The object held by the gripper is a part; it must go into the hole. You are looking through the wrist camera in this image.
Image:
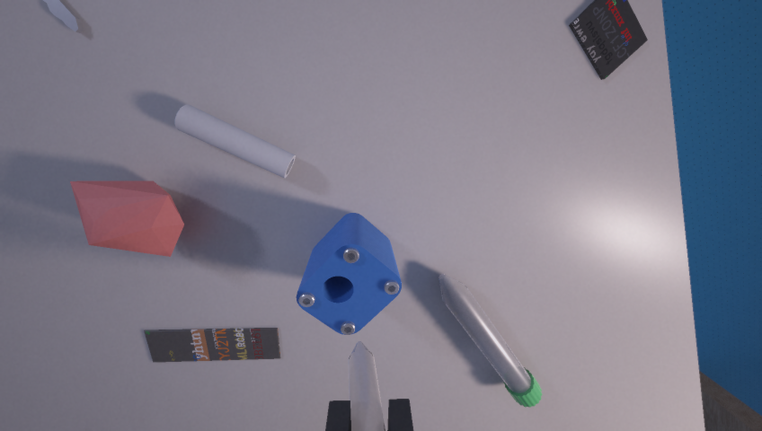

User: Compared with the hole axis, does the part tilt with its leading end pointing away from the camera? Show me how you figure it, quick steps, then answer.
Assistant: If it were straight, the part would be seen about 44° from end-on
It's seen about 40° from end-on
Its rear end leans 44 - 40 = 4° towards the camera, so its leading end points away from the camera
Answer: Yes
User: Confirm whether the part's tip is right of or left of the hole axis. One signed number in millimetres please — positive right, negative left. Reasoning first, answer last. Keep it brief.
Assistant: Leading end at (359, 343), hole at (338, 289)
Gap along the axis ≈ 7.3 mm
Pushed straight in, it lands at (359, 331)
Its miss has a component of 23.4 px right
Scale that way ≈ 2.29 px/mm
Offset = 23.4 / 2.29 = 10.2 mm
Answer: 10.2
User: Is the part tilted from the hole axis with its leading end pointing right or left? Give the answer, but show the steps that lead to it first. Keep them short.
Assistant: Leading end at (359, 343)
30 mm back along its center line: (365, 409)
If it were straight, that would be at (360, 415)
The difference has a component of 5.3 px right
At about 3.11 px/mm, that's 5.3 / 3.11 = 1.7 mm
Its rear end leans asin(1.7 / 30) = 3° that way, so its leading end points left
Answer: Left
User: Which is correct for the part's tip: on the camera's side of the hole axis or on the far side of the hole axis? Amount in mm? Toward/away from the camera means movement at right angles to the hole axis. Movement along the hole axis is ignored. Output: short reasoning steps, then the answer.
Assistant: Leading end at (359, 343), hole at (338, 289)
Gap along the axis ≈ 7.3 mm
Pushed straight in, it lands at (359, 331)
Its miss has a component of 41.3 px away from the camera
Scale that way ≈ 1.9 px/mm
Offset = 41.3 / 1.9 = 21.7 mm
Answer: Far side, 21.7 mm
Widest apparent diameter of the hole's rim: 32 px
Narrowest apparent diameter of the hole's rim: 27 px
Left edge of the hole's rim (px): (322, 289)
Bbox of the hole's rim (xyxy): [322, 276, 353, 302]
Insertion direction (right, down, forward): [-0.08, -0.32, 0.94]
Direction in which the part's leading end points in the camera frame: [-0.14, -0.25, 0.96]
